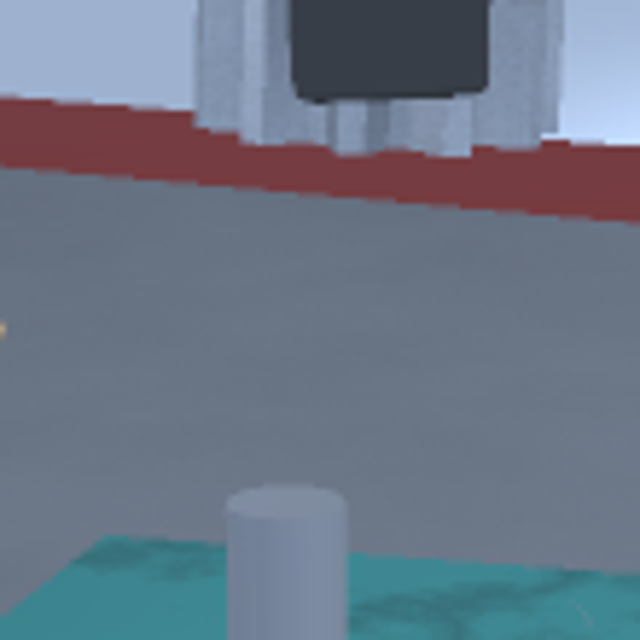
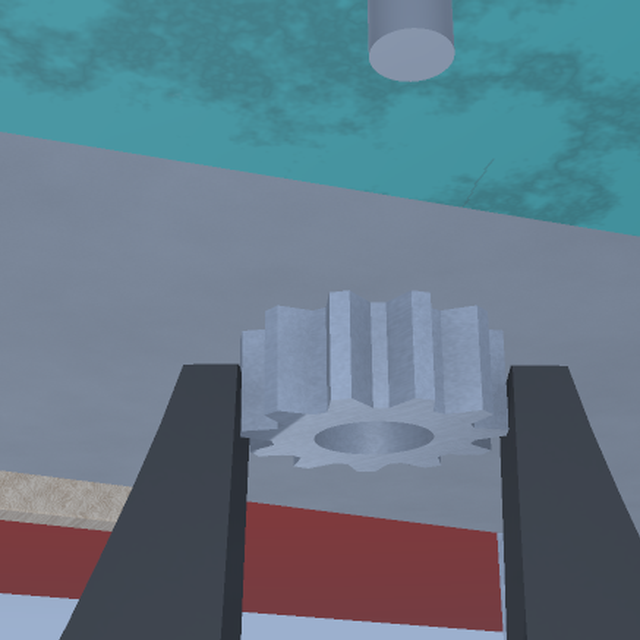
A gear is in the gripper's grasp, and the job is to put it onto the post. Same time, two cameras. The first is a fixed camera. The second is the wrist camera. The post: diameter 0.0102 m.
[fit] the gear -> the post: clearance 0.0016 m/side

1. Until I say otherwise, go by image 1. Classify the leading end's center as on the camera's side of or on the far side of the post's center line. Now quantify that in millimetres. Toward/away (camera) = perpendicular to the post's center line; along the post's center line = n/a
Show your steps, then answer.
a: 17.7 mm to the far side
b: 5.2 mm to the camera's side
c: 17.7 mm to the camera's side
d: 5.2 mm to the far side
Image 1: leading end at x=375, y=125, post at x=285, y=502
Image 2: leading end at x=371, y=340, post at x=411, y=55
Let g be the gap along the axis, d the offset away from image 1's camera, and s the offset to the right in image 1
s ≈ 7.8 mm
In image 1 it looks 30.7 mm out along the axis: 0.96 g + 0.28 d = 30.7
In image 2 it looks -6.0 mm across the axis (right is positive): 0.99 d - 0.11 s = -6.0
Solving: g = 33.5 mm, d = -5.2 mm
Answer: b
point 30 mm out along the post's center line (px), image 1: x=281, y=158
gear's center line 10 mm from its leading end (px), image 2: x=373, y=424
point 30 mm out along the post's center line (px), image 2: x=421, y=283
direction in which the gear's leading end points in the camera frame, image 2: [-0.02, -0.95, 0.31]
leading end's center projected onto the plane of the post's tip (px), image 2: x=365, y=94
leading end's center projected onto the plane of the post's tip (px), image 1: x=377, y=517
